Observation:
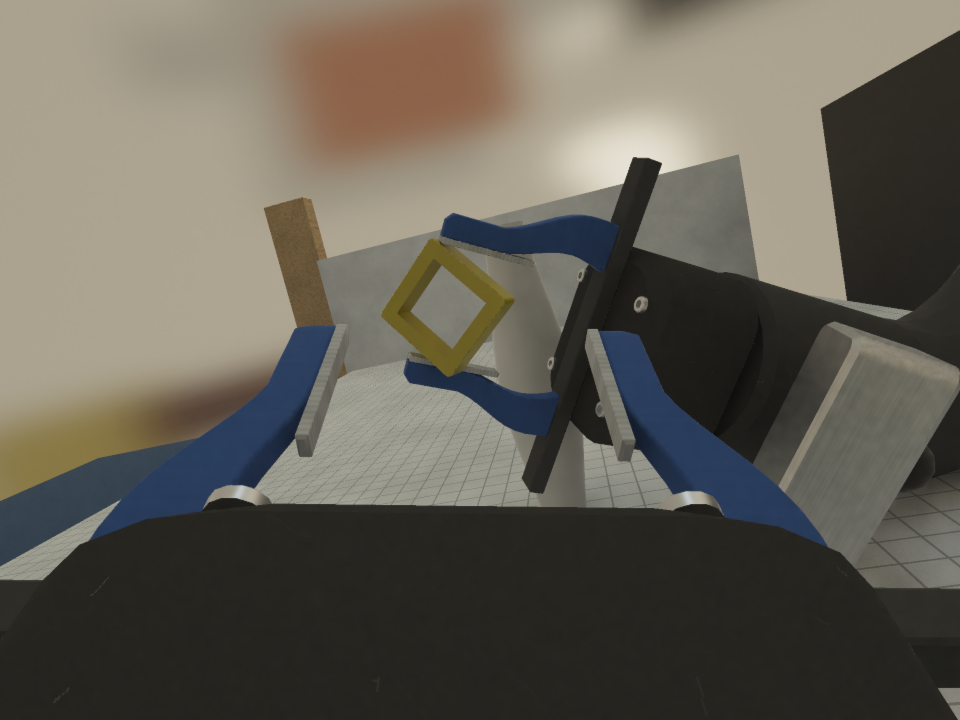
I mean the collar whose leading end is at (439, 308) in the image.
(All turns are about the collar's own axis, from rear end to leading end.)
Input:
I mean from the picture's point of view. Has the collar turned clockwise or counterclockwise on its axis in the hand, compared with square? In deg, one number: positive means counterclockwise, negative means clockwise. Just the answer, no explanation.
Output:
-20
